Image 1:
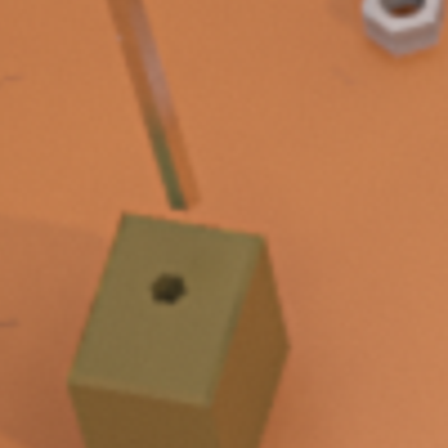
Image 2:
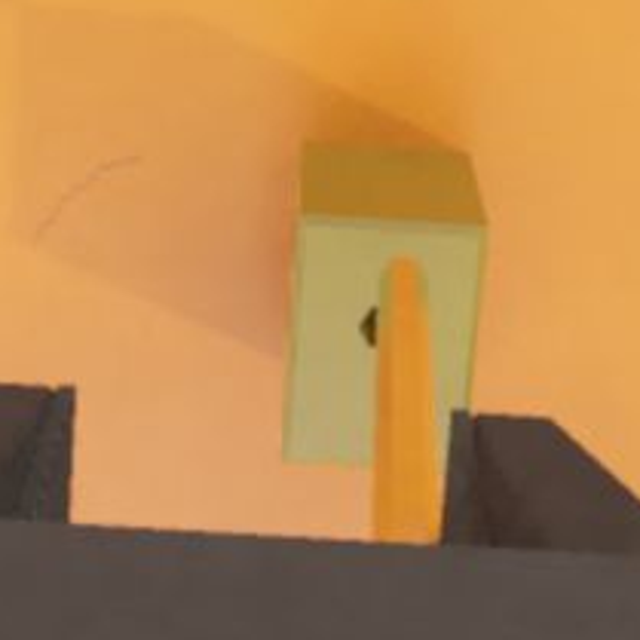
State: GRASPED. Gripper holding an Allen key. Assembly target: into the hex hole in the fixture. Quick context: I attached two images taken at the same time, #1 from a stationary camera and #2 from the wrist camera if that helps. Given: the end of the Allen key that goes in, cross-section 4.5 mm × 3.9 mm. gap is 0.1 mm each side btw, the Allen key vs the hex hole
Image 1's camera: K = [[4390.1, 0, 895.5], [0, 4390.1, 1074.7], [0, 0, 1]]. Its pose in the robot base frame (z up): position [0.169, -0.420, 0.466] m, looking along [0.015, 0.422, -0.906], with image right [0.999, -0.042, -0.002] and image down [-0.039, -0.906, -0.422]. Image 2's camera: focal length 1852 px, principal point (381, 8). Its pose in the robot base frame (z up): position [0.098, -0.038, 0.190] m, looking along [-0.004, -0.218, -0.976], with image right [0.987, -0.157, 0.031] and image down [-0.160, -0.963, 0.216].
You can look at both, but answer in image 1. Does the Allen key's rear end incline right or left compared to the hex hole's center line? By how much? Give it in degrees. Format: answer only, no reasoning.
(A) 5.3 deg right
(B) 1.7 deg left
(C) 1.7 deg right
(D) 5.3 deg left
B

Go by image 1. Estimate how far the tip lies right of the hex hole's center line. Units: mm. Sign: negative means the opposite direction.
+4

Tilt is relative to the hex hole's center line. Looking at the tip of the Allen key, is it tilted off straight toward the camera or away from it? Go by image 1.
Toward

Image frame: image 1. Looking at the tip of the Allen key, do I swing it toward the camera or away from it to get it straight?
Away

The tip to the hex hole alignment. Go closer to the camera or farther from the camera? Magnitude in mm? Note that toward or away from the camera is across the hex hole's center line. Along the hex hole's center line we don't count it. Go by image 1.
closer, 7 mm

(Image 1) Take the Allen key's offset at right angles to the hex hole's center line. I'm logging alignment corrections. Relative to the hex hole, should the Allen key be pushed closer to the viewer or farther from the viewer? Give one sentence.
It should be pushed closer to the viewer.
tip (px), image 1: (184, 199)
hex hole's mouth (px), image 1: (168, 288)
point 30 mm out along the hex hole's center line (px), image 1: (128, 136)
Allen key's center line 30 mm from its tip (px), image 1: (135, 36)
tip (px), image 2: (403, 277)
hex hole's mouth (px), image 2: (382, 328)
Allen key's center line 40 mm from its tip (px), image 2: (405, 477)
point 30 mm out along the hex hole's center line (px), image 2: (394, 473)
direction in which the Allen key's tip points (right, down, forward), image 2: [0.01, -0.20, 0.98]
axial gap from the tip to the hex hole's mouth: 8 mm
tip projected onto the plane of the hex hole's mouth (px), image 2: (399, 248)
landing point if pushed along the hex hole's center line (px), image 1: (193, 236)
